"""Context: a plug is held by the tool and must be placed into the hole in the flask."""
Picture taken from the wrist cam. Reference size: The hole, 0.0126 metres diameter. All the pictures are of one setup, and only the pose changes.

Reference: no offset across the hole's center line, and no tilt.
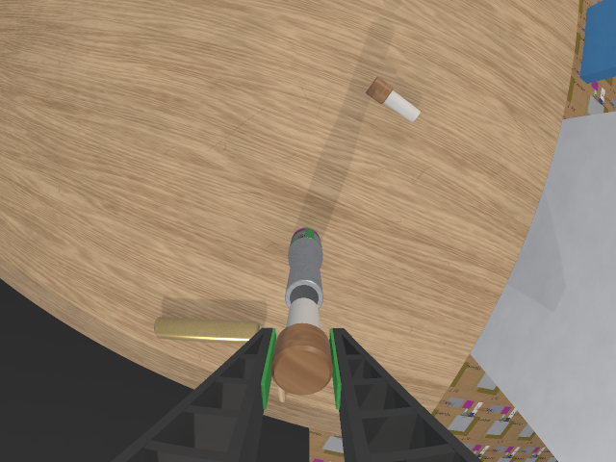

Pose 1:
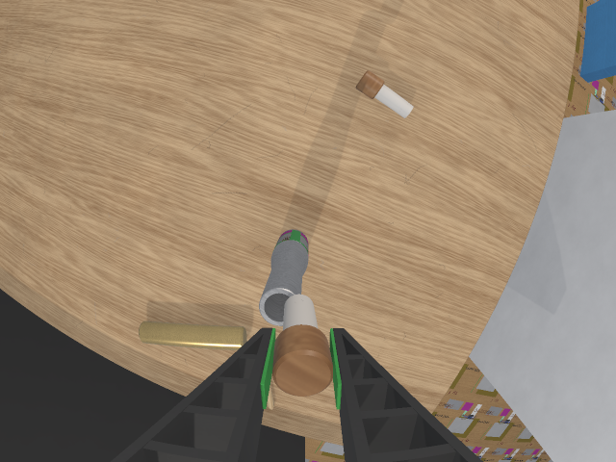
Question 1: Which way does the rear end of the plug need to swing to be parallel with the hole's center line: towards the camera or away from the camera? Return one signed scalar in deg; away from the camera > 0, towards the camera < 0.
-3

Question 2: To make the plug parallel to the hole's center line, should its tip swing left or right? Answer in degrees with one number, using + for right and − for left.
4
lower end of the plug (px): (299,307)
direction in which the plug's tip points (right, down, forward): [-0.05, -0.23, 0.97]
